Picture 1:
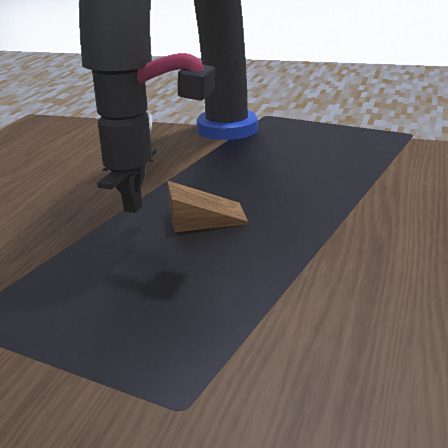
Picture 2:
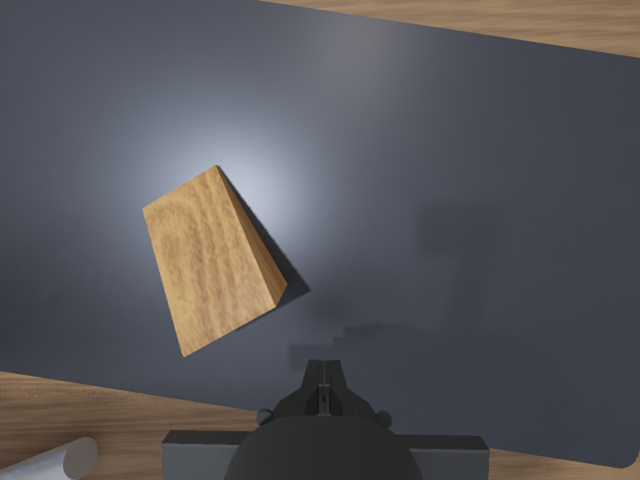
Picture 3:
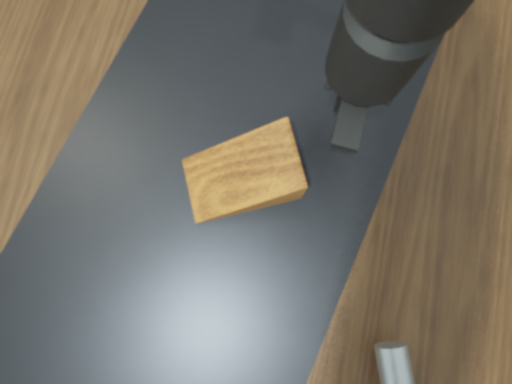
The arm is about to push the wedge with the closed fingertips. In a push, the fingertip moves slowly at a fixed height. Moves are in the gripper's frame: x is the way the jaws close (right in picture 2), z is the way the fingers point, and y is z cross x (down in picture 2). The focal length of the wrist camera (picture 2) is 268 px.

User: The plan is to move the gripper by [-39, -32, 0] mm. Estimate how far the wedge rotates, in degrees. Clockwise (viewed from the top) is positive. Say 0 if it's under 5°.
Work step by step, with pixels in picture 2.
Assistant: The push goes from [324, 372] to [239, 305].
In picture 2, it goes mostly left.
The center of mass is at [218, 267]. Projected to the push's height, it's at [202, 276].
The push's line passes through the center of mass.
Pushing left, through the center of mass, slides it with almost no turn.
Answer: 0
